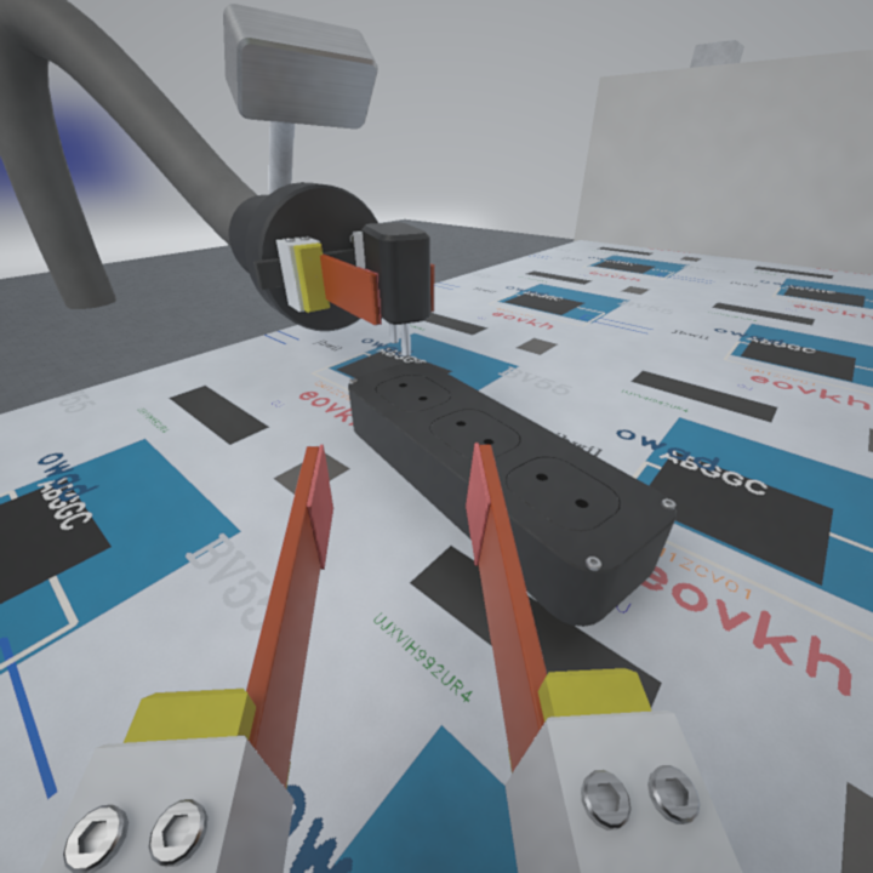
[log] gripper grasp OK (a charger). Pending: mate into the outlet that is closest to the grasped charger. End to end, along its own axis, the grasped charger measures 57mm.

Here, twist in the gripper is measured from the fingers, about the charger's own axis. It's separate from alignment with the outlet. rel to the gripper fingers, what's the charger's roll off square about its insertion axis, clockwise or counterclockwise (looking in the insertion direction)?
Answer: clockwise
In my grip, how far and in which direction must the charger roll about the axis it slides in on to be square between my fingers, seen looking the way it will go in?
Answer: 14° counterclockwise
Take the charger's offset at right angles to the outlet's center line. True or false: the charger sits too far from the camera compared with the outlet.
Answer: True
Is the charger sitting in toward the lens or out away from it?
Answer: out
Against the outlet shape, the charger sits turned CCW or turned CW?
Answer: CW
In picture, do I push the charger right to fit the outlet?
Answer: Yes
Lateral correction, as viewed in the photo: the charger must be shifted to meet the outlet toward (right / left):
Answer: Right
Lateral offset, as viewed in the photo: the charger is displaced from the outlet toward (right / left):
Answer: Left
